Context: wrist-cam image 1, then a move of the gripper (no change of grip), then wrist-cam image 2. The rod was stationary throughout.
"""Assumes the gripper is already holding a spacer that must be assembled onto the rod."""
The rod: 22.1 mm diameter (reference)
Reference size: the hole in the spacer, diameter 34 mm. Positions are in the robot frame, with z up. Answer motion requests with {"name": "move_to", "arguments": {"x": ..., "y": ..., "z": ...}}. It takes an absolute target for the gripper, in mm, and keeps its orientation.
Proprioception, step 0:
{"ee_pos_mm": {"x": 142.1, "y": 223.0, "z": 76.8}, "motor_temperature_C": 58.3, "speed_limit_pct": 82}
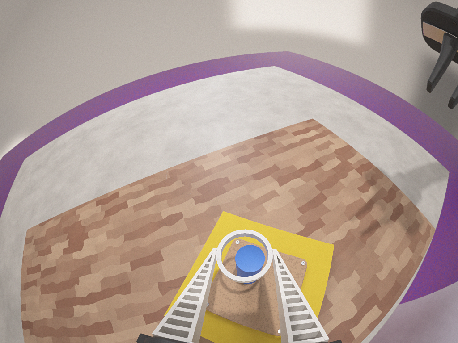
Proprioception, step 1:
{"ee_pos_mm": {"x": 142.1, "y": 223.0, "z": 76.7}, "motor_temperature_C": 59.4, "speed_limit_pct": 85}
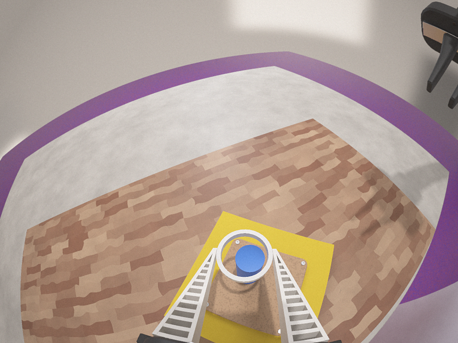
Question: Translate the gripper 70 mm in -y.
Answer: {"name": "move_to", "arguments": {"x": 142.1, "y": 153.0, "z": 76.7}}
